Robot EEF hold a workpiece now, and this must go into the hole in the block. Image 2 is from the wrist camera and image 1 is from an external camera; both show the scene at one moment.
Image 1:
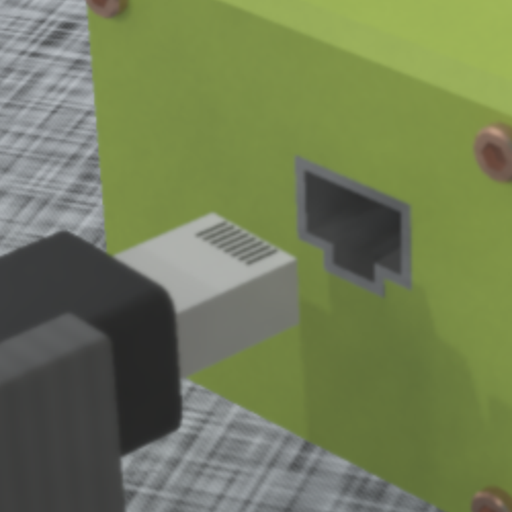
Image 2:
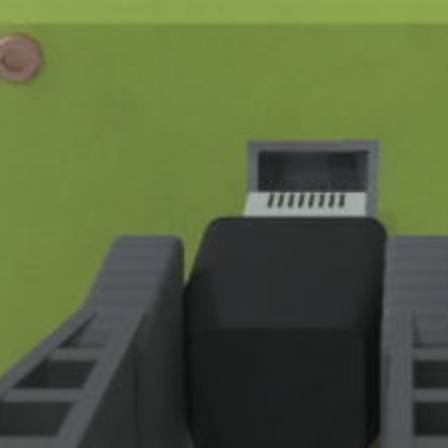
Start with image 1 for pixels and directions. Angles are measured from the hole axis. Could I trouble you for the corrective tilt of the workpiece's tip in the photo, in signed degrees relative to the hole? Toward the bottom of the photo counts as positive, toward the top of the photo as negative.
-5°

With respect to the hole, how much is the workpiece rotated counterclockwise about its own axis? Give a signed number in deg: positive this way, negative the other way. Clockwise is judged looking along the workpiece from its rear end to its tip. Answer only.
2

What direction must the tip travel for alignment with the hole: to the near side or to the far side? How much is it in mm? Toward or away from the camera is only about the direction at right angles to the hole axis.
1 mm to the near side

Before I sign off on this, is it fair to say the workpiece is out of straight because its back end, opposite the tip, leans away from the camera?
Yes

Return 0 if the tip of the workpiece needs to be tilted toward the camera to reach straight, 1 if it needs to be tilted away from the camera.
1

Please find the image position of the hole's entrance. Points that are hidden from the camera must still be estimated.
[353, 221]

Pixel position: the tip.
[257, 266]

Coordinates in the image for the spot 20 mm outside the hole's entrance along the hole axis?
[201, 313]

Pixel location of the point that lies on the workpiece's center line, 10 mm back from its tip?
[169, 306]

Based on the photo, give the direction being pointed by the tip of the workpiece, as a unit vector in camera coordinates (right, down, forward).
[0.74, -0.35, 0.57]

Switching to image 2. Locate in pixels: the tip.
[308, 223]

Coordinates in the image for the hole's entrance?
[312, 180]

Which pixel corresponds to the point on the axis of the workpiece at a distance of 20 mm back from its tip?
[292, 314]

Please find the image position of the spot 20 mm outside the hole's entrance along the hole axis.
[323, 263]

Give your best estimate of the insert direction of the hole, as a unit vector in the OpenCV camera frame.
[-0.12, -0.21, 0.97]

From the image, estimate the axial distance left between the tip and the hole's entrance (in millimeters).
12

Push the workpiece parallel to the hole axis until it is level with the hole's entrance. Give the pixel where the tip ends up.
[303, 177]

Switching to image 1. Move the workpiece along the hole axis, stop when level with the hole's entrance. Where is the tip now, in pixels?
[344, 214]
